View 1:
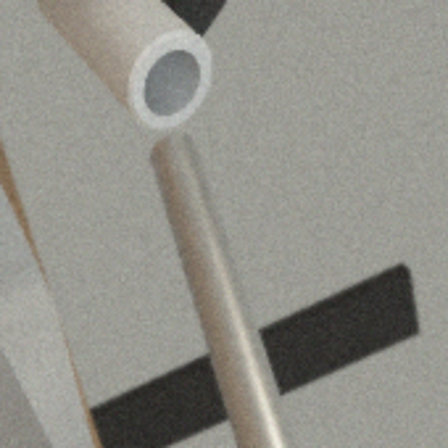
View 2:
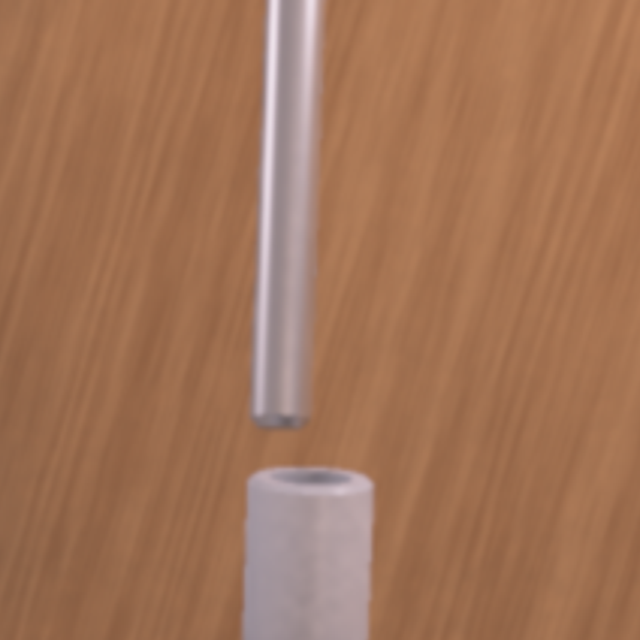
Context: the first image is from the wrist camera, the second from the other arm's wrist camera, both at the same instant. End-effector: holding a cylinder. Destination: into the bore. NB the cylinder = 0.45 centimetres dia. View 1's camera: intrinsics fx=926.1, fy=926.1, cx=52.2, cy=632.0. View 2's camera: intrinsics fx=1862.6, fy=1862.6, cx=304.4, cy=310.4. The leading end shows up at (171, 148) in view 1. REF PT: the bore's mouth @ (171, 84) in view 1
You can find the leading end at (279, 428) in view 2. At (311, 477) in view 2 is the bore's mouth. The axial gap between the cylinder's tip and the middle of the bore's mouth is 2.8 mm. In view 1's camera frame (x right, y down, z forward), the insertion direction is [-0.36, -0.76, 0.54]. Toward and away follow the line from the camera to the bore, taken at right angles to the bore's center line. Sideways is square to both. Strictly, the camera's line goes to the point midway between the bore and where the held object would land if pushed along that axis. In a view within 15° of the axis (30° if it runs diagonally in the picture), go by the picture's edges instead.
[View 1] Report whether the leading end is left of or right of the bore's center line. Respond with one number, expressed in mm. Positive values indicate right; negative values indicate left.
-3.8

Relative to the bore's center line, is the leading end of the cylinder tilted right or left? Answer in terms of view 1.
Right

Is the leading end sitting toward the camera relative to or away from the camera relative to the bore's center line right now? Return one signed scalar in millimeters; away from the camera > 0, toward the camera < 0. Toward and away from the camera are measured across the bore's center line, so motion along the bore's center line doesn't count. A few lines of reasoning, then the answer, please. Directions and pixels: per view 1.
View 1: leading end at (171, 148), bore at (171, 84)
View 2: leading end at (279, 428), bore at (311, 477)
Let g be the gap along the axis, d the offset away from view 1's camera, and s the offset to the right in view 1
s ≈ -3.8 mm
In view 1 it looks 3.7 mm out along the axis: 0.59 g + 0.81 d + 0.03 s = 3.7
In view 2 it looks 3.5 mm out along the axis: 0.98 g + 0.01 d - 0.18 s = 3.5
Solving: g = 2.8 mm, d = 2.6 mm
=> 2.6
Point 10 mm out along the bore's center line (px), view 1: (220, 133)
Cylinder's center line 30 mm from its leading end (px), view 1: (252, 400)
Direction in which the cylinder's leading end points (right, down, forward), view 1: [-0.17, -0.90, 0.39]
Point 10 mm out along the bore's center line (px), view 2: (316, 335)
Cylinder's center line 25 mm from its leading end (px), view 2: (291, 94)
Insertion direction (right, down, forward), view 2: [-0.04, 1.00, 0.09]
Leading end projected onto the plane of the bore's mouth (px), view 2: (278, 466)
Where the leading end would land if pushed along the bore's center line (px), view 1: (159, 135)

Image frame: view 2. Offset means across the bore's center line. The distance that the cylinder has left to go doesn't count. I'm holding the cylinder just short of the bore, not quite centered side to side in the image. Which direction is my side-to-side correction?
Rightward.
